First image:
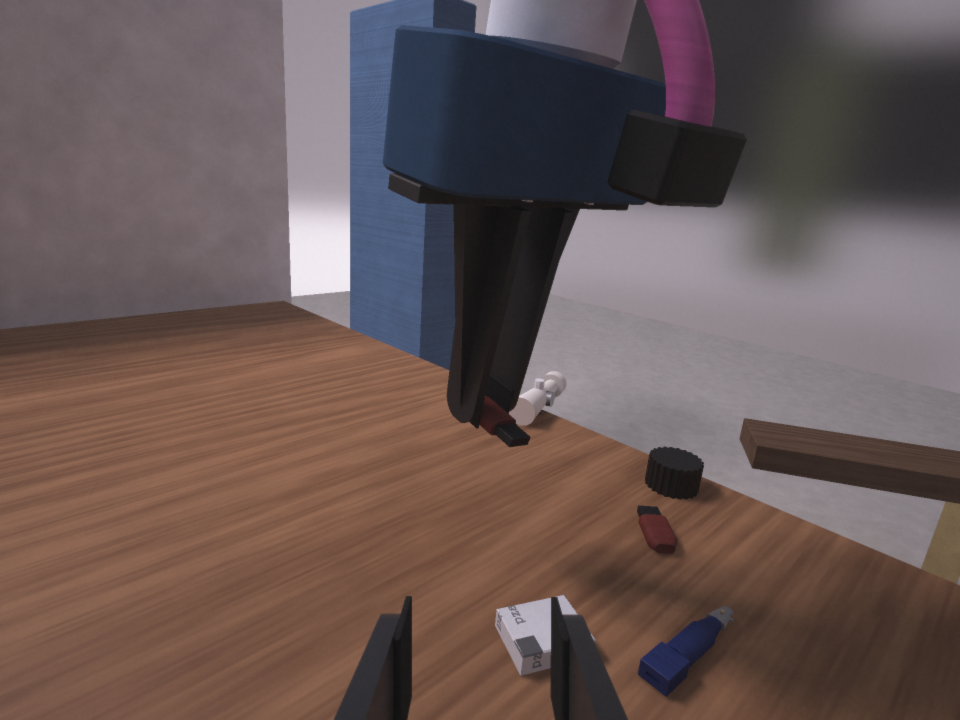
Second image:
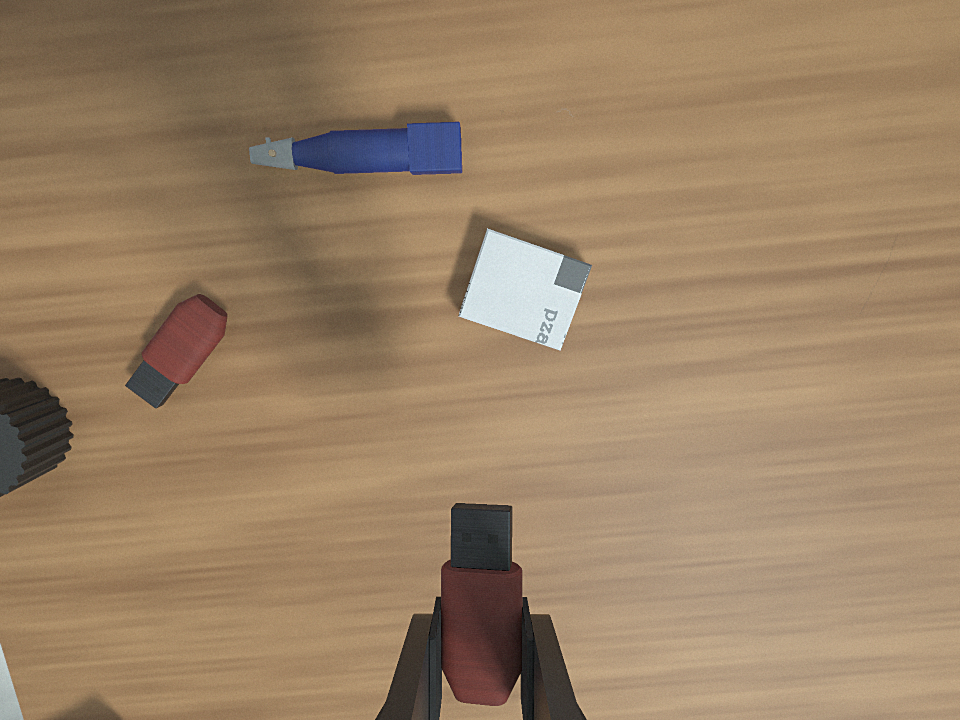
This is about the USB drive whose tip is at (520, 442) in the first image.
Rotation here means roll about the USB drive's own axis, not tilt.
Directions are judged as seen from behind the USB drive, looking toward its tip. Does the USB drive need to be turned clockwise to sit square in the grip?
Yes
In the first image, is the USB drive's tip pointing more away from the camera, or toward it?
Toward
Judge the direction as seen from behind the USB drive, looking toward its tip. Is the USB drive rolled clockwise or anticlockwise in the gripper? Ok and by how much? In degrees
9° anticlockwise
